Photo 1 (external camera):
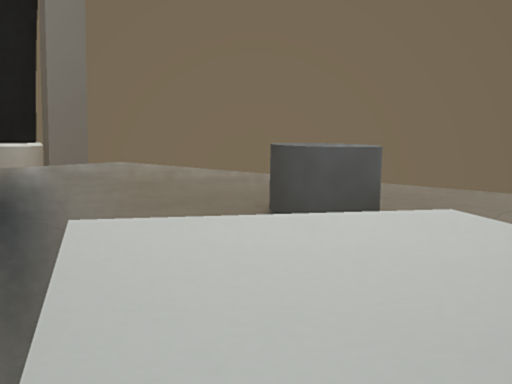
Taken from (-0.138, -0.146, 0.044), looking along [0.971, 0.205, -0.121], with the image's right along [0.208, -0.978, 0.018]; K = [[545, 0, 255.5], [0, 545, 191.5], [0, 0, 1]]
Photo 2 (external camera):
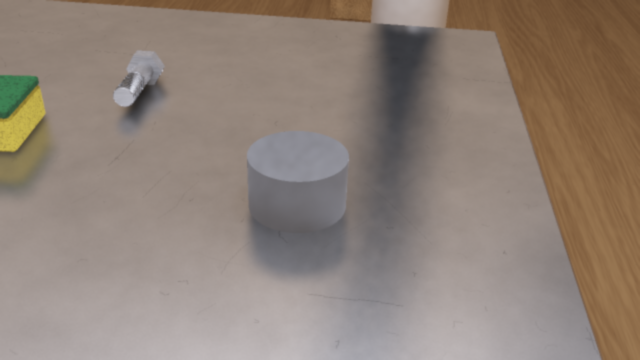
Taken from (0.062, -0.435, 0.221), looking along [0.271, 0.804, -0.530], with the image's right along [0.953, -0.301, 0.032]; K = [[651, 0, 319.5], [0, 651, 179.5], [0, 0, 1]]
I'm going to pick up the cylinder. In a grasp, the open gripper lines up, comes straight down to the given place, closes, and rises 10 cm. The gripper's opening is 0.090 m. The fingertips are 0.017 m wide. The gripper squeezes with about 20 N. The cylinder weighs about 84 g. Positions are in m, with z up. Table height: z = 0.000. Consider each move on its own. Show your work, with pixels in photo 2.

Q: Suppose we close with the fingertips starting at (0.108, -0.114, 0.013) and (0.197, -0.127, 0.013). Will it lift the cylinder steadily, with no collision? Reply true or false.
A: Open fingertips: (219, 189) and (369, 181)
Their height above the table: 0.013 m
Way in: clear.
The fingers overlap it by 0.022 m from their tips.
Width at the pads: 0.058 m
Once gripped, the pads press on it head-on.
Weight: about 84 g
Center of mass: (297, 179), 0.001 m horizontally from the middle of where it's gripped
The pads can hold that.
Answer: true

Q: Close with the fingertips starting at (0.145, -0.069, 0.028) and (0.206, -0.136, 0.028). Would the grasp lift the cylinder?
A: Open fingertips: (263, 126) and (389, 165)
Their height above the table: 0.028 m
Way in: clear.
The fingers overlap it by 0.007 m from their tips.
They meet a corner or a slope.
That's too steep for friction to hold.
Answer: No.

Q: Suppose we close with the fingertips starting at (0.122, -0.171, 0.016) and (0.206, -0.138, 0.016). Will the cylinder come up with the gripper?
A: Open fingertips: (265, 239) and (389, 184)
Their height above the table: 0.016 m
Way in: clear.
The fingers overlap it by 0.019 m from their tips.
They meet a corner or a slope.
That's too steep for friction to hold.
Answer: No

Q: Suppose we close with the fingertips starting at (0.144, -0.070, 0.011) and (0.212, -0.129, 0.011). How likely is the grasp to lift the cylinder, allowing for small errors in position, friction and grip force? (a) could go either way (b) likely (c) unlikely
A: Open fingertips: (262, 149) and (393, 182)
Their height above the table: 0.011 m
Way in: clear.
The fingers overlap it by 0.023 m from their tips.
They only catch its edge, so the first finger pushes it aside.
Answer: c
